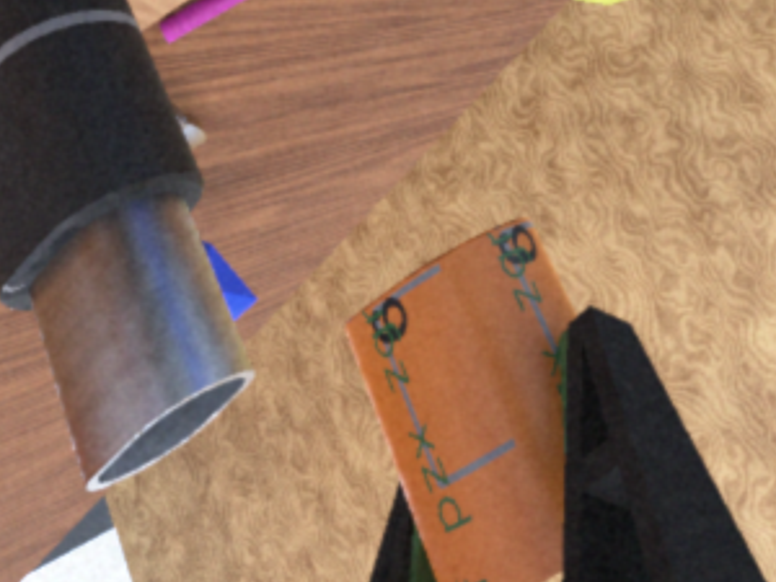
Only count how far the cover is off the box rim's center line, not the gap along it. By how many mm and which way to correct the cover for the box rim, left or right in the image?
28.9 mm left

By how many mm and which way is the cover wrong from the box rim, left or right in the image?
28.9 mm right

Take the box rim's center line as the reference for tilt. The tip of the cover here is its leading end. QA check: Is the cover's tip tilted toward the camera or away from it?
The tip is tilted 5° toward the camera.

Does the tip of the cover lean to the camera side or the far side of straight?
It leans to the camera side, by 5°.

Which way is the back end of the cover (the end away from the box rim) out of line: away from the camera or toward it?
Away from the camera

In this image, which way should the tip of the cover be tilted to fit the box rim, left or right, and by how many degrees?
Left, 5 degrees

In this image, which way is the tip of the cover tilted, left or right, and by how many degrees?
Right, 5 degrees

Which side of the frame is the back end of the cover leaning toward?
Left

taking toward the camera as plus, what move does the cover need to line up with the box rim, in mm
-5.1 mm

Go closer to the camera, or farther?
Farther.
